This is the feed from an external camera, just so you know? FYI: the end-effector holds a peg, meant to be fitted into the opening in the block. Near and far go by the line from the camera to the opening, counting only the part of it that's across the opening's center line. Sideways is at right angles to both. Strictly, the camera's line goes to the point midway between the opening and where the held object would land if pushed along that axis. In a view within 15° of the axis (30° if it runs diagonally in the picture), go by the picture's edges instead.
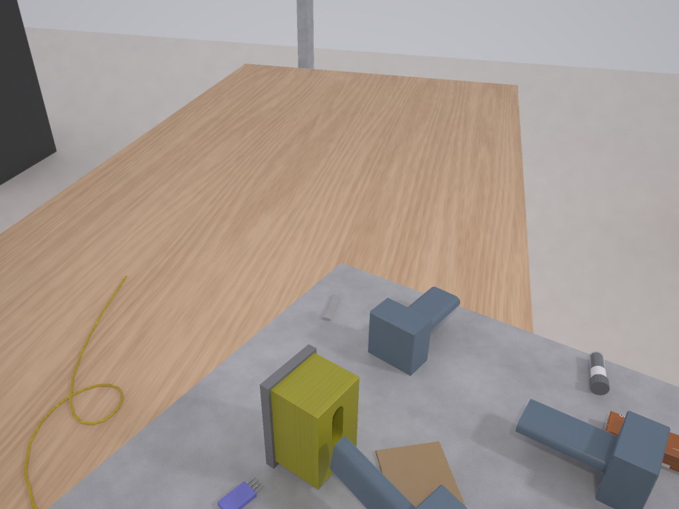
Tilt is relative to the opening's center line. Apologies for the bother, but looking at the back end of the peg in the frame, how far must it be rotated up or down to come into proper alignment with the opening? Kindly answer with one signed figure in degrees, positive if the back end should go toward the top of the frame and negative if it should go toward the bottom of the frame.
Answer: +13°
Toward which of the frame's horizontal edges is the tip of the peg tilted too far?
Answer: Toward the top edge
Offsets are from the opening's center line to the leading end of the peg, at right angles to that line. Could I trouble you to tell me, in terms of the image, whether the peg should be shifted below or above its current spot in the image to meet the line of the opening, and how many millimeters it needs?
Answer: Above, 16.7 mm
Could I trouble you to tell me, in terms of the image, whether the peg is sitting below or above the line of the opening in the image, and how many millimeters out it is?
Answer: Below, 16.7 mm
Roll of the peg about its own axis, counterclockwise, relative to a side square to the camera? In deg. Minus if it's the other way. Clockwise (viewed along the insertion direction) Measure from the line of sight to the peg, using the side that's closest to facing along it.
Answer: -28
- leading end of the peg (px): (338, 453)
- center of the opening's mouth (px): (337, 425)
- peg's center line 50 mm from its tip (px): (386, 504)
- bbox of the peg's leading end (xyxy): [329, 436, 346, 469]
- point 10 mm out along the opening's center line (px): (348, 432)
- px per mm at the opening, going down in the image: 1.4
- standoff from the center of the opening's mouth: 9.5 mm
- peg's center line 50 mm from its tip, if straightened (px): (396, 490)
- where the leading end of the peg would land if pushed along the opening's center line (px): (327, 447)
